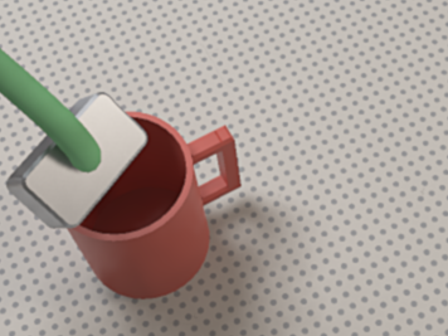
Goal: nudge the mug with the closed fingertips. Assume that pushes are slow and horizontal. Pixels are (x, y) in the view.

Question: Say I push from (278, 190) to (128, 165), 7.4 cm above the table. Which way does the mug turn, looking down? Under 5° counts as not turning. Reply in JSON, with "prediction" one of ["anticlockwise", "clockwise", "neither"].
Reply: {"prediction": "anticlockwise"}
